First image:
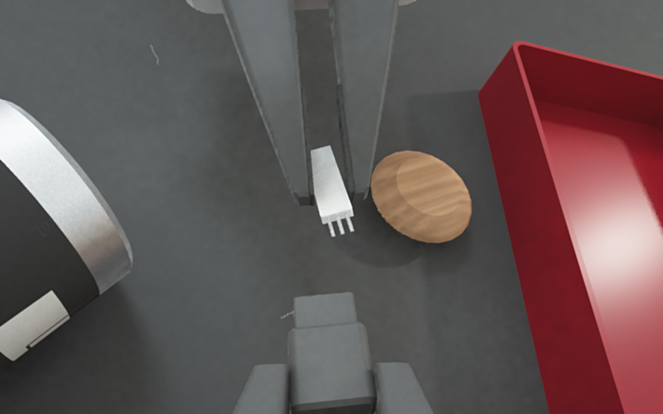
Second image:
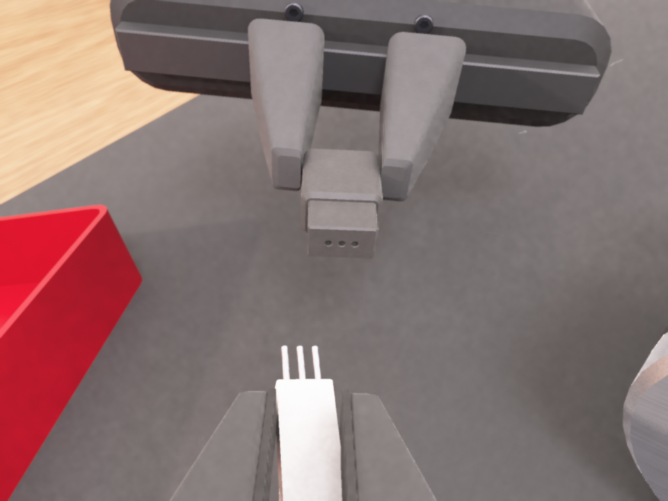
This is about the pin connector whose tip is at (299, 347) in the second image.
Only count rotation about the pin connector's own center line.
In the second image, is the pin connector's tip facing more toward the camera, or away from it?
Away

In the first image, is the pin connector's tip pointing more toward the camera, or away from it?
Toward

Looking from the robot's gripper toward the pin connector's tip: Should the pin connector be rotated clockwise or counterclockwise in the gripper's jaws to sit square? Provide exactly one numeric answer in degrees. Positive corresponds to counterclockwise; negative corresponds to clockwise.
+9
